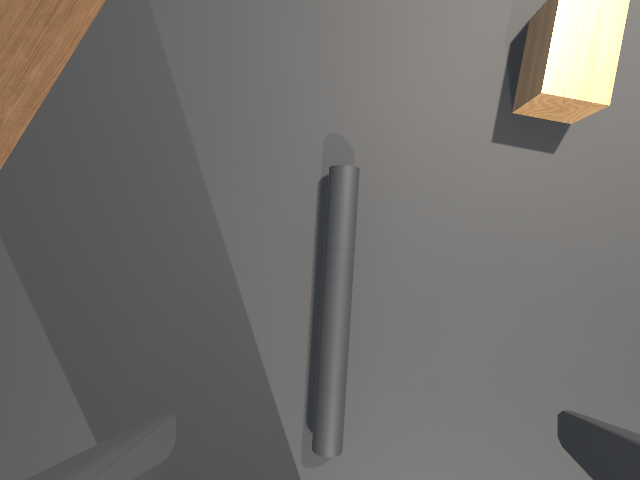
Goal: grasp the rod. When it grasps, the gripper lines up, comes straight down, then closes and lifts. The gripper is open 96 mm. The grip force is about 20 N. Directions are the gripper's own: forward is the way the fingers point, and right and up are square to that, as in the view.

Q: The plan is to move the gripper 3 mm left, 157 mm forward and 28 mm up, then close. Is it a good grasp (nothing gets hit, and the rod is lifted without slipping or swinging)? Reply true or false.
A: true
